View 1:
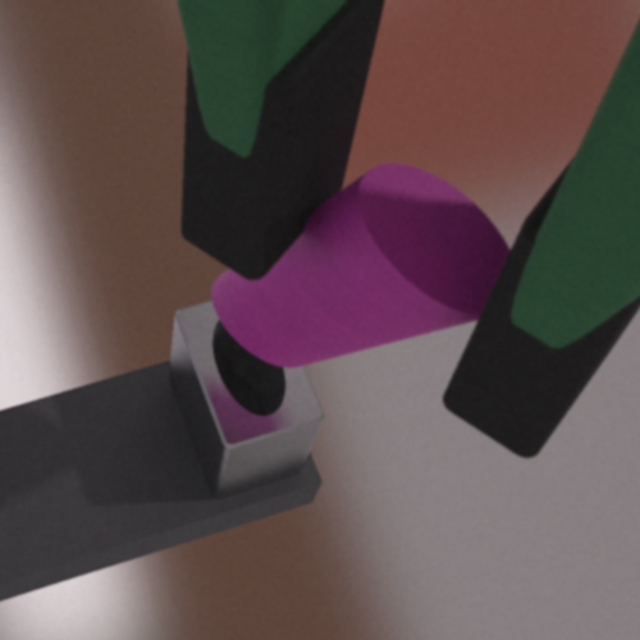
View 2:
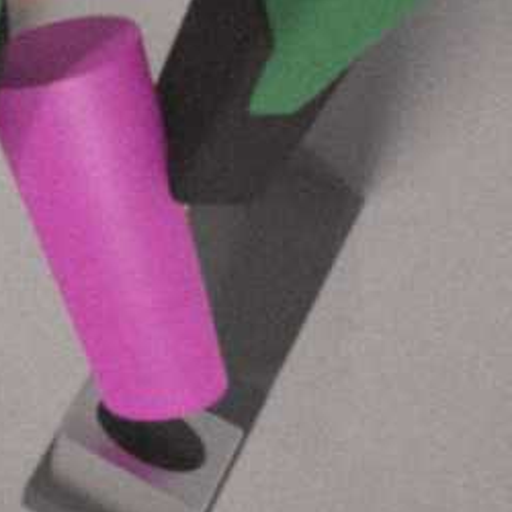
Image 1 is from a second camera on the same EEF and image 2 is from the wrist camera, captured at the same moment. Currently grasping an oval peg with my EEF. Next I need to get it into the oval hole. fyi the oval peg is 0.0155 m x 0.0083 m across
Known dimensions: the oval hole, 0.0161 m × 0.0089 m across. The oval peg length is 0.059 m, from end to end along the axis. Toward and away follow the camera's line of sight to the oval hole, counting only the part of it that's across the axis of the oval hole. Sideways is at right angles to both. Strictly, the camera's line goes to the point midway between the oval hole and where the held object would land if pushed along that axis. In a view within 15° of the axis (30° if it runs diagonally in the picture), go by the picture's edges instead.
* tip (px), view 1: (262,320)
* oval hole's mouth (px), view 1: (248,363)
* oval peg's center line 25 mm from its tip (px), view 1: (318,295)
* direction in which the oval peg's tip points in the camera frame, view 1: [-0.14, 0.06, 0.99]
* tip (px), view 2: (164,390)
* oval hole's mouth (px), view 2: (150,432)
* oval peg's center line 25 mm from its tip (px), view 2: (126,274)
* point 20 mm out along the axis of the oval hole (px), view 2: (177,378)
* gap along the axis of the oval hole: 14.7 mm
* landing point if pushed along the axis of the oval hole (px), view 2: (145,429)
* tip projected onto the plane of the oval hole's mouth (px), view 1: (250,368)

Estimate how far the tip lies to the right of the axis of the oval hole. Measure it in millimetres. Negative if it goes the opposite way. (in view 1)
0.4

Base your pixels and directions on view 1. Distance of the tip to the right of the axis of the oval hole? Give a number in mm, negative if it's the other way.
0.4

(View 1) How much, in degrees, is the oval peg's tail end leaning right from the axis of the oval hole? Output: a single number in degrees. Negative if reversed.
12

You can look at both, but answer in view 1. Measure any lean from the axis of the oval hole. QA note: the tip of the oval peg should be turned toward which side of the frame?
Right

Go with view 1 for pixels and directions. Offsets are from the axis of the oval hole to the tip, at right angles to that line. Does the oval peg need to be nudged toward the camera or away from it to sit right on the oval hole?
Away from it

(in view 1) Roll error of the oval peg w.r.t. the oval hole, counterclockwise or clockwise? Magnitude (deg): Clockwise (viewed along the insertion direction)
counterclockwise, 33°

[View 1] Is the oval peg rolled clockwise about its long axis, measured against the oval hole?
no

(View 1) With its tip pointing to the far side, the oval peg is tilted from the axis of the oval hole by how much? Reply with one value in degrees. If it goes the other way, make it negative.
18

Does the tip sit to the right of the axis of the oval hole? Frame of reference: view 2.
no

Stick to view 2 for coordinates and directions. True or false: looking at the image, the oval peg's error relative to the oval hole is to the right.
False
